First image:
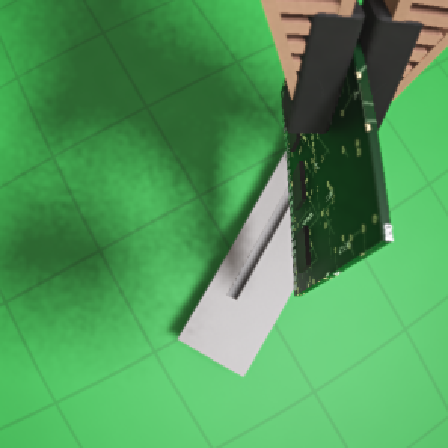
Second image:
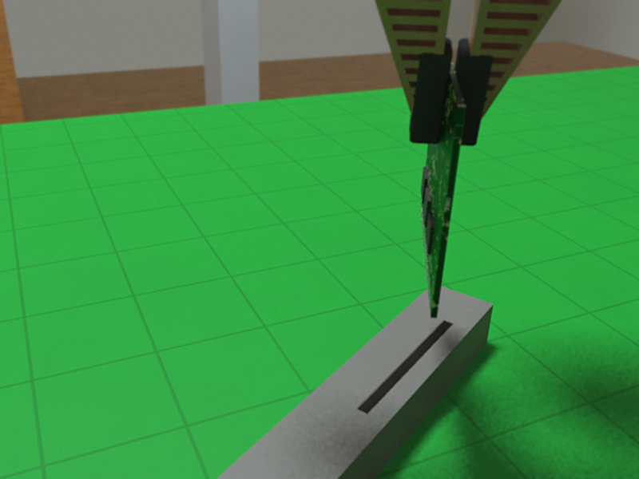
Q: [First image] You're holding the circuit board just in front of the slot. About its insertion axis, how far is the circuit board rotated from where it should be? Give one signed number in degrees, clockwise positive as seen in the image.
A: -30.4°
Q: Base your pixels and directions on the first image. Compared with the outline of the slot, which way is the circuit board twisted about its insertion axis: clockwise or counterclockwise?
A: It's twisted counterclockwise.
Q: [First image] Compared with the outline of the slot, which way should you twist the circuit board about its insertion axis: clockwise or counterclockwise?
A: Twist it clockwise.
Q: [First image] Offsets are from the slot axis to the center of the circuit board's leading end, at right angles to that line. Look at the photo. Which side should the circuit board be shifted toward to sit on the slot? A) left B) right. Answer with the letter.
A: B
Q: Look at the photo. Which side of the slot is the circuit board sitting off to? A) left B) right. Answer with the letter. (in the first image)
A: A
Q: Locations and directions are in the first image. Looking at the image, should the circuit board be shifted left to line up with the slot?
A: No
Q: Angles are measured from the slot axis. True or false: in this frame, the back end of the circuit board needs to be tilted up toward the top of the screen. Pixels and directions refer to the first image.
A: False
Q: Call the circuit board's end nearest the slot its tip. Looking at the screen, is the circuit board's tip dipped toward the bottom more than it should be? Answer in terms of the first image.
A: Yes
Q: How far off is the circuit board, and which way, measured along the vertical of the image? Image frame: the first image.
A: 1.3 mm toward the top
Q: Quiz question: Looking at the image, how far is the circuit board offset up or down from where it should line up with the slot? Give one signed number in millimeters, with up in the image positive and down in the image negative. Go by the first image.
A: +1.3 mm
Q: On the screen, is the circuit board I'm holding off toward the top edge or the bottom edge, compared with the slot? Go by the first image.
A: top
